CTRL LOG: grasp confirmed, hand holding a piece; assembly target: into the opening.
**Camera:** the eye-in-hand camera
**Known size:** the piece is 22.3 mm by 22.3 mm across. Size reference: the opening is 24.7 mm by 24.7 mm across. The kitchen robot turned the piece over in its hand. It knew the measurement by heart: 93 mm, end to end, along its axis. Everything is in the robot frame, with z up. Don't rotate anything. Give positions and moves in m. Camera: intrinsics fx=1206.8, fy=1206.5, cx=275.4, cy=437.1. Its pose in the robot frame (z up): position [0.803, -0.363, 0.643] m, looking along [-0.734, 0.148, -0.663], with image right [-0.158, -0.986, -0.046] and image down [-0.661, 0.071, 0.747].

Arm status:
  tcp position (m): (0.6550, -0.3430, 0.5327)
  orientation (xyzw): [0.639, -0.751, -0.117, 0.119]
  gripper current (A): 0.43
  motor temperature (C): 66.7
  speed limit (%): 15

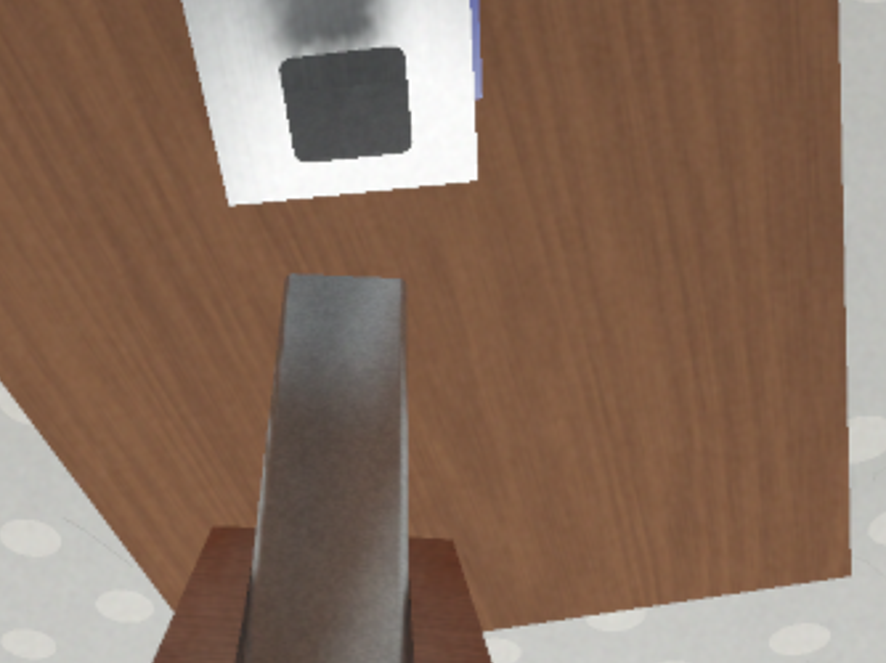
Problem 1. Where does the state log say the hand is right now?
(0.6550, -0.3430, 0.5327)
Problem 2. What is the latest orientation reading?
[0.639, -0.751, -0.117, 0.119]
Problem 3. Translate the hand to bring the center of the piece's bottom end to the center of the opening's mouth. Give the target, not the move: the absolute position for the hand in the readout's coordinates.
(0.6733, -0.3456, 0.4904)
